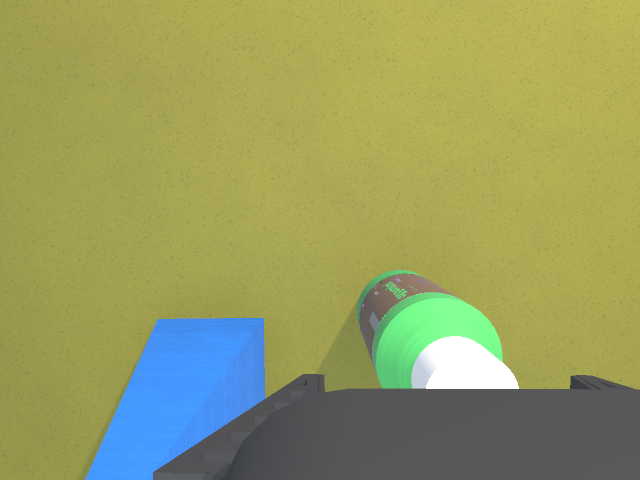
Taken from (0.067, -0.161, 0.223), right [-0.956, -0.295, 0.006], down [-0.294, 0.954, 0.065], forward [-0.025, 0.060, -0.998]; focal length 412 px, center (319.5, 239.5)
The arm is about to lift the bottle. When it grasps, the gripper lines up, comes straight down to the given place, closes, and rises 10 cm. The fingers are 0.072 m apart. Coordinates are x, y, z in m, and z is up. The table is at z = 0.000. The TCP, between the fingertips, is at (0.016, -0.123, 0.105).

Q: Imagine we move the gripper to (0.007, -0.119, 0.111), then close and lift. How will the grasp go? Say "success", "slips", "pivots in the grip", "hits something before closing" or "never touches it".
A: never touches it

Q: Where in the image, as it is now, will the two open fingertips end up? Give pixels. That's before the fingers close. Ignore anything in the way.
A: (350, 418) and (605, 419)

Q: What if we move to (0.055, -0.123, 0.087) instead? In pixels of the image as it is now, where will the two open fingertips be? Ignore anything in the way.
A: (212, 329) and (426, 330)

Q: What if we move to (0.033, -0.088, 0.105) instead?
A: (233, 479) and (475, 479)

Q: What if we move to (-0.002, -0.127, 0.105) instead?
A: (387, 392) and (631, 393)
